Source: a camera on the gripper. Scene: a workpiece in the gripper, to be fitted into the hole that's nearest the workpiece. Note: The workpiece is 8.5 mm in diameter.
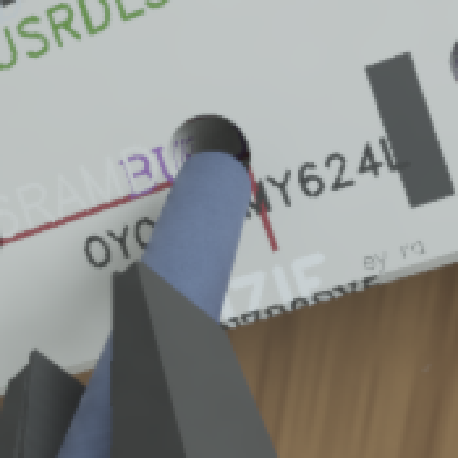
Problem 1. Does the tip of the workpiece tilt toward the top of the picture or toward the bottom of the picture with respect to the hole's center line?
Up

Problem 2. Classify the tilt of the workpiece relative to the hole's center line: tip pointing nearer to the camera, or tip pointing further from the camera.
Further

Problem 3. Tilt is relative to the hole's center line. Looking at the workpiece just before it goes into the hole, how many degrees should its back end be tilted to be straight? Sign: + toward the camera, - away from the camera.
-2.9°

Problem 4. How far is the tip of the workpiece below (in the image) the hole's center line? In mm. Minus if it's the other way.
3.2

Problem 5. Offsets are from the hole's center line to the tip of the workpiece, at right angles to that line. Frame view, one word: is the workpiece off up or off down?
down
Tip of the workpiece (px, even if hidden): (213,187)
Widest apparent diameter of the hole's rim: 87 px
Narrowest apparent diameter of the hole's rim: 83 px
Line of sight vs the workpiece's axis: 20.7 degrees
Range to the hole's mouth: 14.3 cm
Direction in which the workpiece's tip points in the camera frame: [0.18, -0.42, 0.89]
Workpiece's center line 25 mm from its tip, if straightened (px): (141,218)
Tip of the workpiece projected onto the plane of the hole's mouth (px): (219,184)
